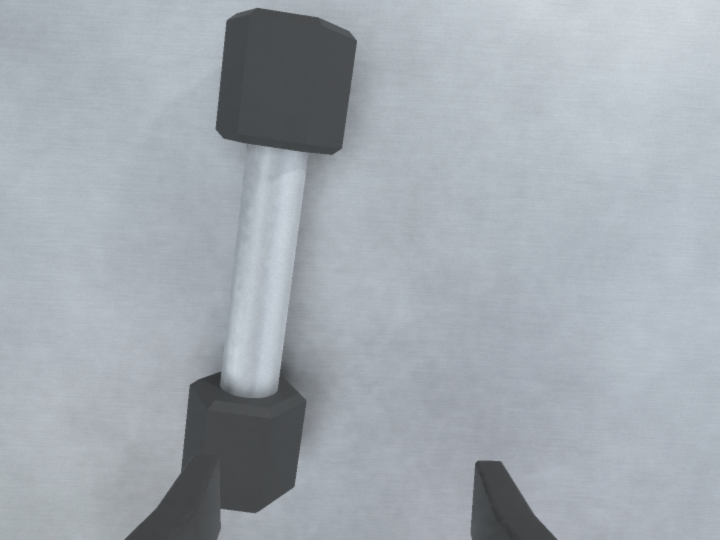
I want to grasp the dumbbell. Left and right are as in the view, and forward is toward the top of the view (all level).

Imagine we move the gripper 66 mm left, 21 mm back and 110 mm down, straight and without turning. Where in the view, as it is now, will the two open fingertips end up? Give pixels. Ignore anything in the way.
(119, 395) and (266, 398)

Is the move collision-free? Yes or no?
No

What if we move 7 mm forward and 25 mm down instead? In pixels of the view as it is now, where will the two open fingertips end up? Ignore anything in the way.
(237, 424) and (457, 429)

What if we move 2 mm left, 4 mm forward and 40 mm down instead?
(239, 411) and (442, 415)
